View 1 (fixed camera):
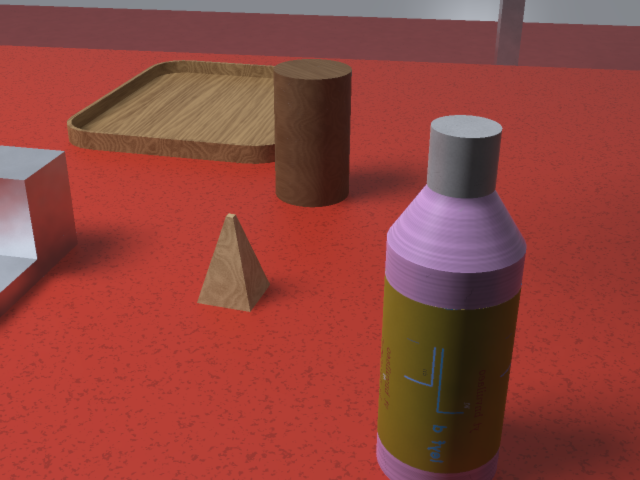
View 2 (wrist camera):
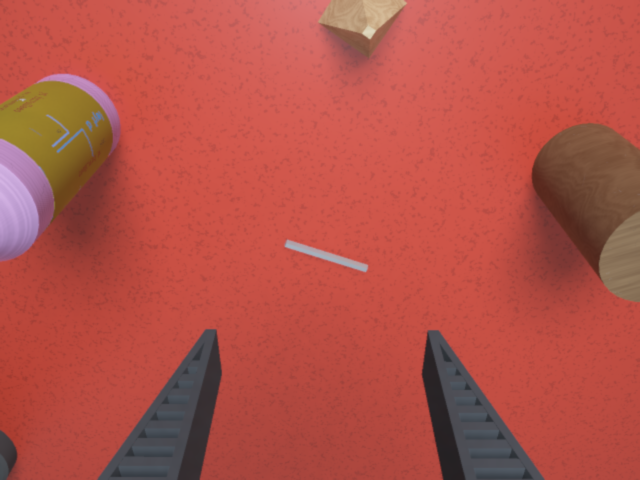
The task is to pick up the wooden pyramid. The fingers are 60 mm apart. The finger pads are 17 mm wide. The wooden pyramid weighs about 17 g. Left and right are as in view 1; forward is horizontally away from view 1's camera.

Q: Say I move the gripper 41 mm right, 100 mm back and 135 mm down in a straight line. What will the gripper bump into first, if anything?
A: The bottle
